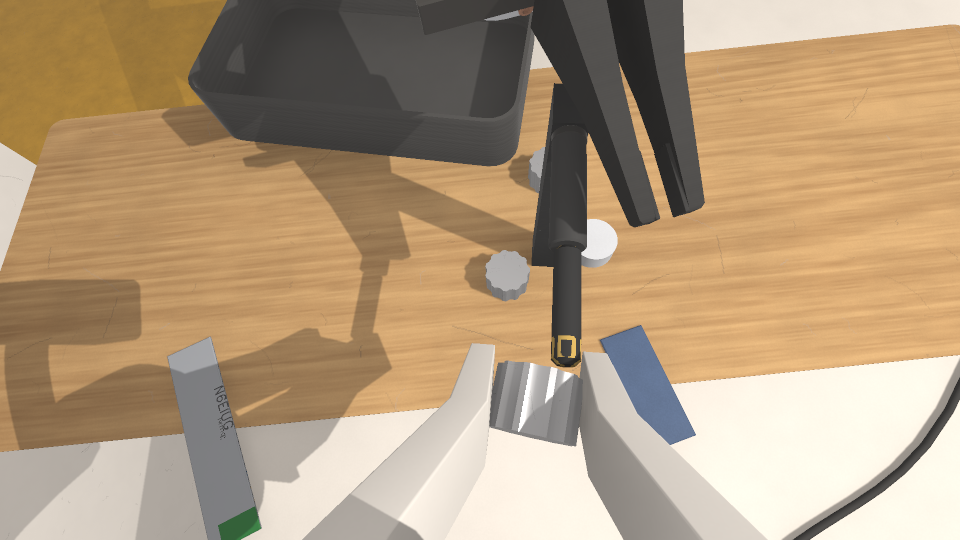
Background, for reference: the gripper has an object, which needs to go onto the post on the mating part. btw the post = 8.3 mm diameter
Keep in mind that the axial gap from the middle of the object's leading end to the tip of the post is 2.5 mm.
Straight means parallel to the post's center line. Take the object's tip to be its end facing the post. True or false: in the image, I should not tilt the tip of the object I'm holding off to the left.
False

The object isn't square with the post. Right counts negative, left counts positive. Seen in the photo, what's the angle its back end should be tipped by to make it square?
-8°
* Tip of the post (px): (565,365)
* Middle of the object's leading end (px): (540,372)
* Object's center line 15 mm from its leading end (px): (530,428)
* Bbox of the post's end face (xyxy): [556, 363, 575, 367]
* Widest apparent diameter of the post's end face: 20 px
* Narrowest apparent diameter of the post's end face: 4 px
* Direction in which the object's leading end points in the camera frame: [0.22, -0.91, 0.35]
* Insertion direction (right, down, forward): [0.09, -0.92, 0.38]
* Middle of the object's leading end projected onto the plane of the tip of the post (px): (540,364)
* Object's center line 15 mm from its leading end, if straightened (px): (538,430)
